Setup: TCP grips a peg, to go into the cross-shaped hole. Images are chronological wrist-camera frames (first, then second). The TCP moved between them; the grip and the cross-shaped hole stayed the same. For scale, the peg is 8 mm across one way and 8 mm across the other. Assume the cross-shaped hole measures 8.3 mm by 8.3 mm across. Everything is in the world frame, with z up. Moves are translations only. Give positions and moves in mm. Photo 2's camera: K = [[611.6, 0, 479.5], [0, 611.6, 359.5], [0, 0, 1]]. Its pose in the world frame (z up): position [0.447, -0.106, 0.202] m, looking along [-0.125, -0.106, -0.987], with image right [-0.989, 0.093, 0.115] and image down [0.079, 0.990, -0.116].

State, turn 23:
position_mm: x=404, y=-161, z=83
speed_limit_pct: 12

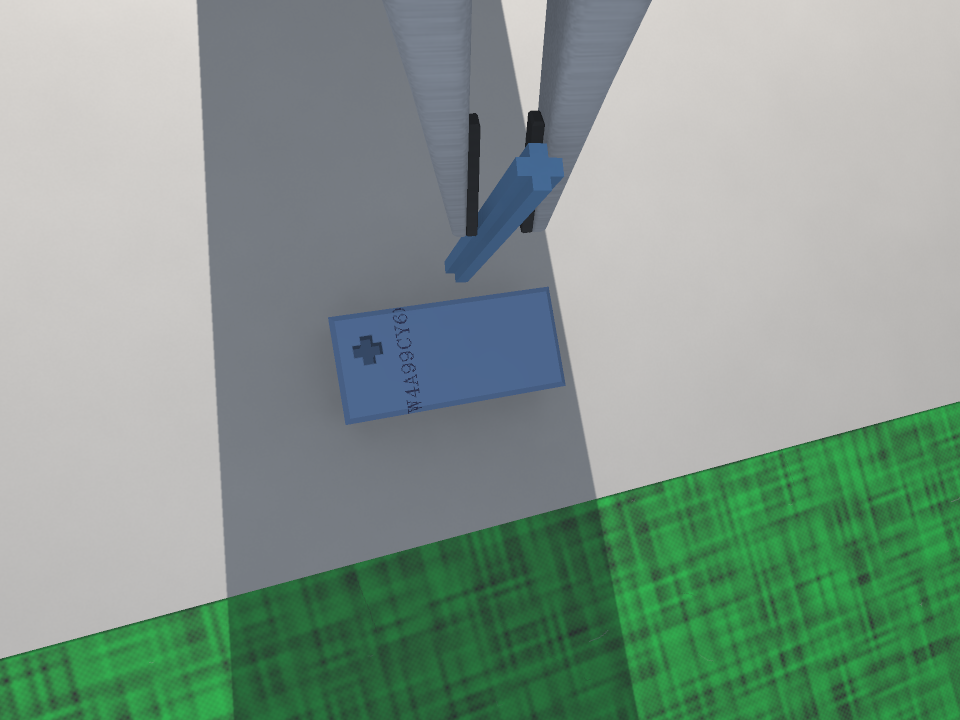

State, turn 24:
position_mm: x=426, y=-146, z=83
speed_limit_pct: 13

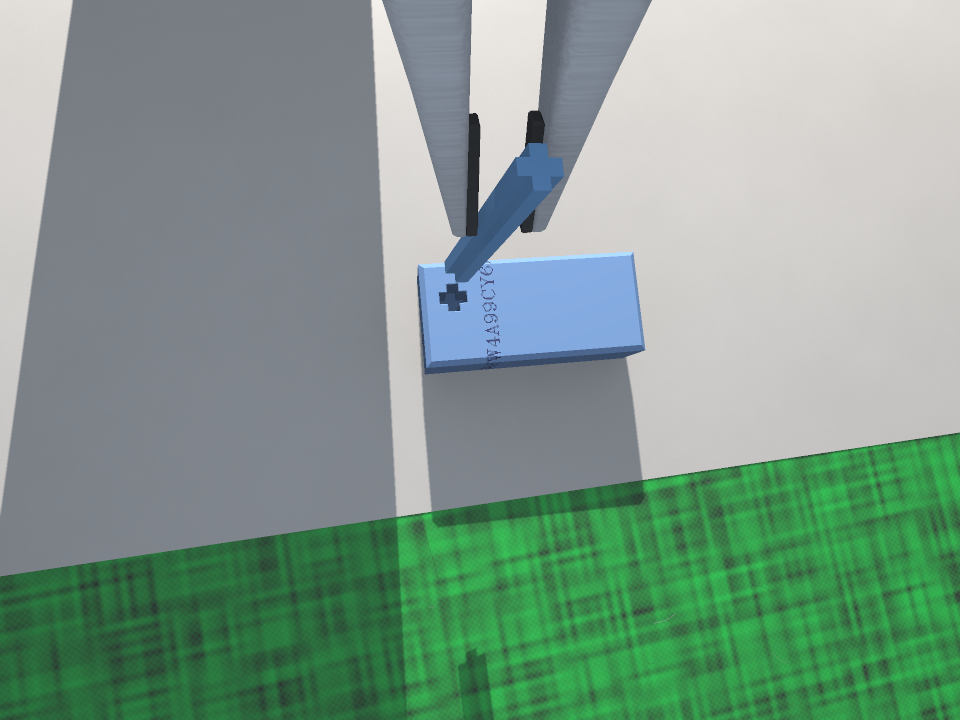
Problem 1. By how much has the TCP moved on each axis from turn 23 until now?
x=22, y=15, z=0
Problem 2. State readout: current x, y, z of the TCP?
x=426, y=-146, z=83
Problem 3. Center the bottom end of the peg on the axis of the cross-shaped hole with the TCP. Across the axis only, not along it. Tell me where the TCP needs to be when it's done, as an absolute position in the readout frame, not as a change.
x=426, y=-144, z=83
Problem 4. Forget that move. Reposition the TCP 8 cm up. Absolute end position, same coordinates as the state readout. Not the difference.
x=426, y=-146, z=163
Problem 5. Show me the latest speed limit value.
13%
